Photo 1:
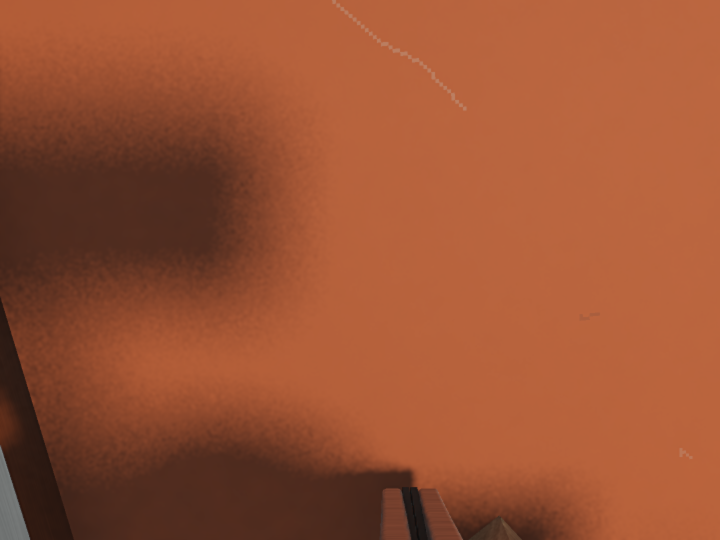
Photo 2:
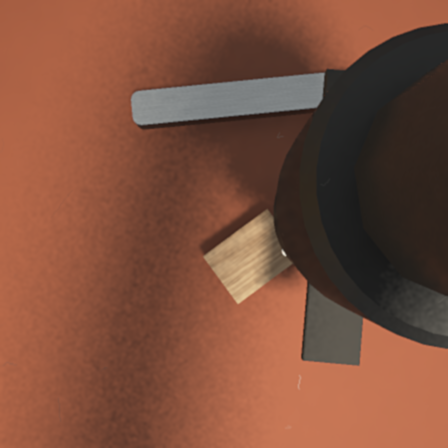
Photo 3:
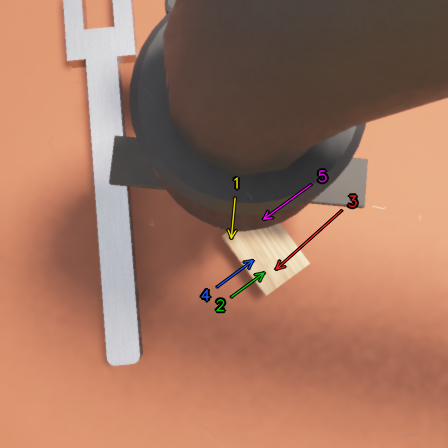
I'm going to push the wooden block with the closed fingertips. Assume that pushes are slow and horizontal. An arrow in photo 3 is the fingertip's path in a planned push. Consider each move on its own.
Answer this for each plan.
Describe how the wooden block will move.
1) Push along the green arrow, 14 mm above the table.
It slides, and turns counterclockwise by about 20° (seen from above).
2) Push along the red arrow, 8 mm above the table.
It slides, and turns clockwise by about 45° (seen from above).
